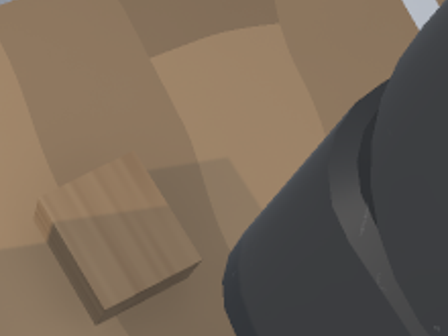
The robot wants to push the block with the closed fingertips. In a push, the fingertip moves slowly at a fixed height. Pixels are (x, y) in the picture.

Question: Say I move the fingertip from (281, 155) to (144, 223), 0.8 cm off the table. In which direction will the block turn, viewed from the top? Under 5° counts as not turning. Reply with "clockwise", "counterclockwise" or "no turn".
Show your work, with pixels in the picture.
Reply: In the picture, it goes mostly left.
The center of mass is at (114, 238).
The push's line passes through the center of mass.
Pushing left, through the center of mass, slides it with almost no turn.
Answer: no turn
